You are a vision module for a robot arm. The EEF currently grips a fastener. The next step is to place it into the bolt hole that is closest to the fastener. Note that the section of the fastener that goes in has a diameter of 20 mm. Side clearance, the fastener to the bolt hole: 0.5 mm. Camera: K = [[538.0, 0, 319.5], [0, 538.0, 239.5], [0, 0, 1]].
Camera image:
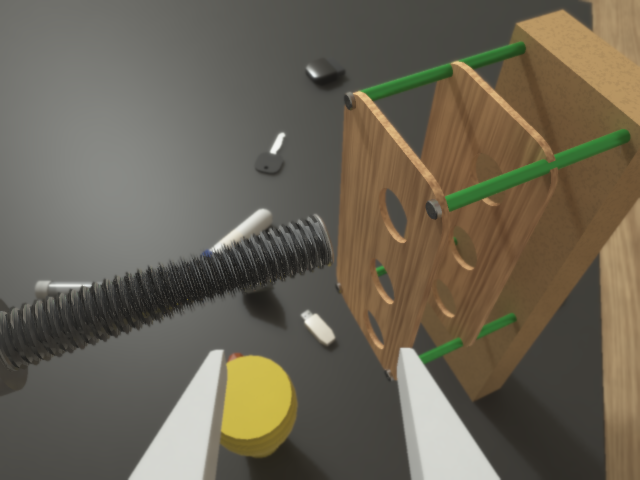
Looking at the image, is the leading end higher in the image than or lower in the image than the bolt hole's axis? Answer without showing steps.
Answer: higher

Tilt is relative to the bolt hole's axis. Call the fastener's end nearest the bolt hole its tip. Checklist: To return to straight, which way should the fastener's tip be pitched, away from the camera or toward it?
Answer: The tip should be pitched 2° away from the camera.

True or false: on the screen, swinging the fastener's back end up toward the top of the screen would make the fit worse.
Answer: True

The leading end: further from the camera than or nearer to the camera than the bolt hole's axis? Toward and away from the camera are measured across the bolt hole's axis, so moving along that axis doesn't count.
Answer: further

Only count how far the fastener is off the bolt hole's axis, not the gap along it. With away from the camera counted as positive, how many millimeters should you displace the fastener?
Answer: -3 mm

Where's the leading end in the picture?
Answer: (324, 239)

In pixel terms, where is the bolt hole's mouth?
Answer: (393, 215)

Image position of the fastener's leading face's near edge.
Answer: (329, 237)

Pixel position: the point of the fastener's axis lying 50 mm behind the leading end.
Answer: (185, 284)

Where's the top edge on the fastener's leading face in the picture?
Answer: (316, 215)

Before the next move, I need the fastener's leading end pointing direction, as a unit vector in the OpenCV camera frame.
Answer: [0.93, -0.30, 0.22]

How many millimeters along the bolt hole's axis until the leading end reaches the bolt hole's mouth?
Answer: 26 mm

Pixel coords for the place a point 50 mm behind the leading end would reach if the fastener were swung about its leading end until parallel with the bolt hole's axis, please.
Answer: (187, 291)

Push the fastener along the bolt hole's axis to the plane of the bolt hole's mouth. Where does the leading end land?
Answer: (389, 215)
